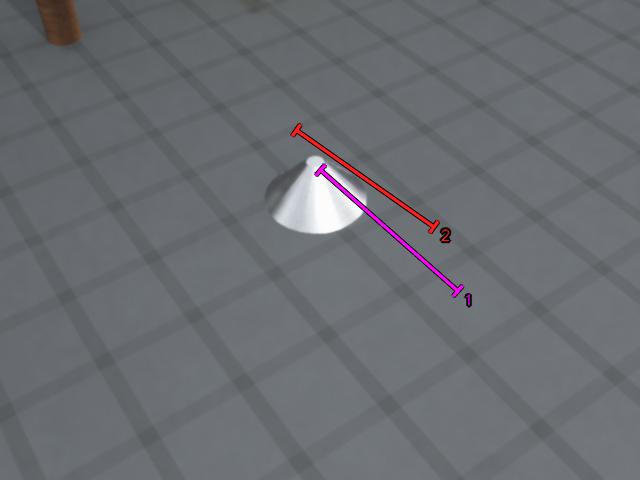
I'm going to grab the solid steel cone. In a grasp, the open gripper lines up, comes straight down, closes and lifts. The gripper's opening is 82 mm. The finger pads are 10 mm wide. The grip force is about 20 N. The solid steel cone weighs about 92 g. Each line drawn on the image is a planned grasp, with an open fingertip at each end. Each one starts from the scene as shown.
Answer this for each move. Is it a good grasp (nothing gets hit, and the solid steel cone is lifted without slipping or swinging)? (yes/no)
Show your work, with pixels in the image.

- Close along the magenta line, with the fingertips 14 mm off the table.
Open fingertips: (320, 170) and (457, 290)
Way in: a finger hits the solid steel cone at (322, 159).
Answer: no

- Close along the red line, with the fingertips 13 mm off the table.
Open fingertips: (296, 130) and (433, 227)
Way in: clear.
The fingers overlap it by 1 mm from their tips.
They only catch its edge, so the first finger pushes it aside.
Answer: no
